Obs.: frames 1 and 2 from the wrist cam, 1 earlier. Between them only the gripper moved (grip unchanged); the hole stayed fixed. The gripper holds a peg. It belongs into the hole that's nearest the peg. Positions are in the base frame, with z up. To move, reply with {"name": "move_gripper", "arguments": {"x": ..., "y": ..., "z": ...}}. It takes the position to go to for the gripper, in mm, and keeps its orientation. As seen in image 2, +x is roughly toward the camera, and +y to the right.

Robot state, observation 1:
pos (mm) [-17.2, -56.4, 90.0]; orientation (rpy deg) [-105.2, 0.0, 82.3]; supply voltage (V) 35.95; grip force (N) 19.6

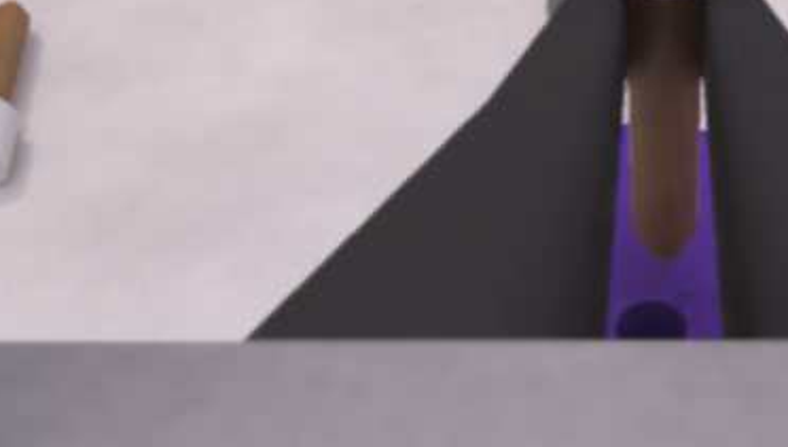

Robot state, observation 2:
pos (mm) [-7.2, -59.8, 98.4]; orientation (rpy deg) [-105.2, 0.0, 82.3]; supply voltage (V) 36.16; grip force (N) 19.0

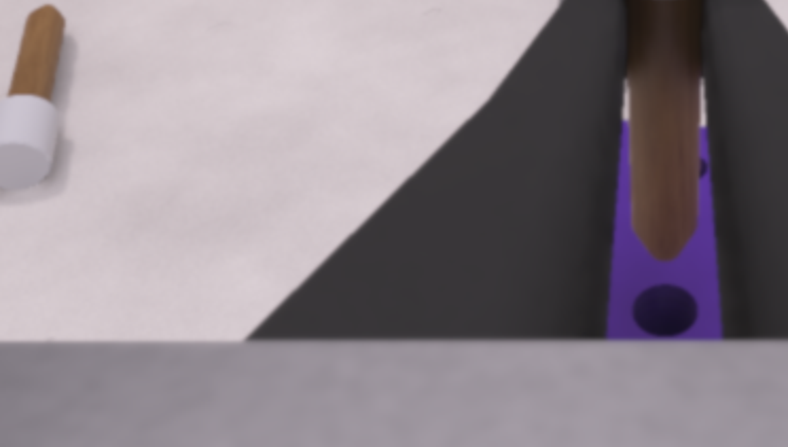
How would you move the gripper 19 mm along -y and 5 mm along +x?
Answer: {"name": "move_gripper", "arguments": {"x": -2.2, "y": -78.8, "z": 98.4}}
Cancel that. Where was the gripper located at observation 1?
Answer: [-17.2, -56.4, 90.0]
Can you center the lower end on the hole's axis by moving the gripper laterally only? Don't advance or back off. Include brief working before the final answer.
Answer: Now at [-7.2, -59.8, 98.4]
Move by [-2.8, 0.4, 0.0]
x: -7.2 - 2.8 = -10.0
y: -59.8 + 0.4 = -59.4
z: 98.4 + 0.0 = 98.4
Answer: {"name": "move_gripper", "arguments": {"x": -10.0, "y": -59.4, "z": 98.4}}
